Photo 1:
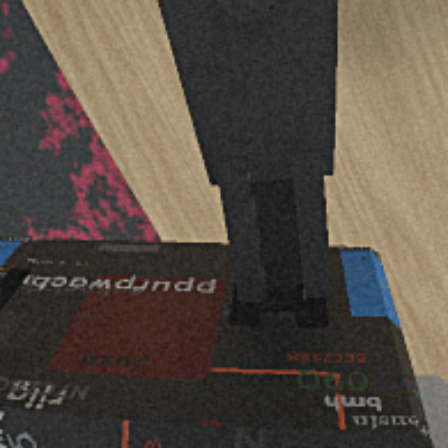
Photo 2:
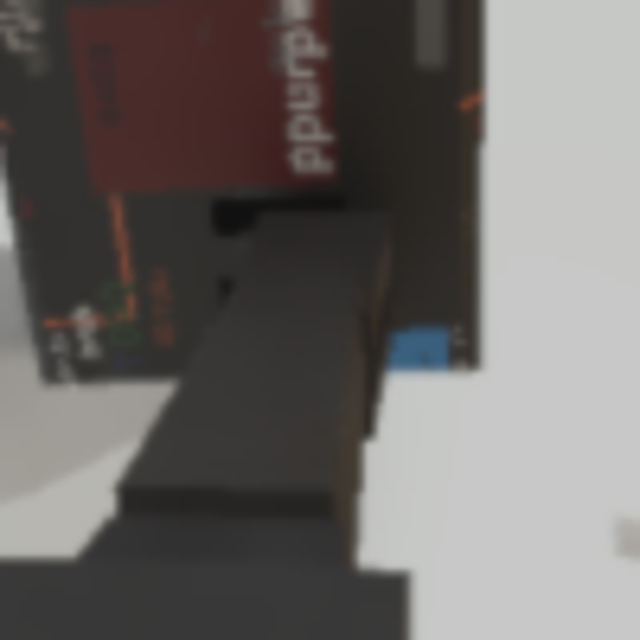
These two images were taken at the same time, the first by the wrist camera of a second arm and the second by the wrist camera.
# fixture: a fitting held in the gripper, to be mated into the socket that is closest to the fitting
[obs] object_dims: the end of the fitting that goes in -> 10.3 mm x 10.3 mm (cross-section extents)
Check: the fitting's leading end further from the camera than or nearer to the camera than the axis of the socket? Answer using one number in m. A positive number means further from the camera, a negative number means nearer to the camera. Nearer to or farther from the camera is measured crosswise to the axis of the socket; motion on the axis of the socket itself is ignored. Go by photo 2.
0.0002

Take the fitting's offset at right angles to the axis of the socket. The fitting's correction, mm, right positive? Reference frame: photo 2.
-3.8 mm

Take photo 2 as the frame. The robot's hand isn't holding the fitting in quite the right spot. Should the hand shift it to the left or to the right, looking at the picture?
It should shift it to the left.

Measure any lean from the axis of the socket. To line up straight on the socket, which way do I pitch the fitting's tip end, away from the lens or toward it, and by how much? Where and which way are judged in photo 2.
Toward the lens, 6°

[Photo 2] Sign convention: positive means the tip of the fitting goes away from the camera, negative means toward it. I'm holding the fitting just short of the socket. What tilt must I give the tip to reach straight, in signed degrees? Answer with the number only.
-6

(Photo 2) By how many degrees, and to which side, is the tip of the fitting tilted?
6° to the right

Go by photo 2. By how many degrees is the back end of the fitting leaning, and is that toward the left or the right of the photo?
6°, toward the left.
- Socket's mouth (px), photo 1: (279,300)
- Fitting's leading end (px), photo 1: (285,274)
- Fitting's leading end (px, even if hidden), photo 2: (330,268)
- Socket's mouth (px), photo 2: (282,254)
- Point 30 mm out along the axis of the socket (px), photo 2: (261,509)
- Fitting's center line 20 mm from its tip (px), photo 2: (293,399)
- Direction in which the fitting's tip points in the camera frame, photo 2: [0.03, -0.58, 0.82]
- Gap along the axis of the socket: 0.0012 m
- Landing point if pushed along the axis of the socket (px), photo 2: (330,259)
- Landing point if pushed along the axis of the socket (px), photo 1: (285,283)
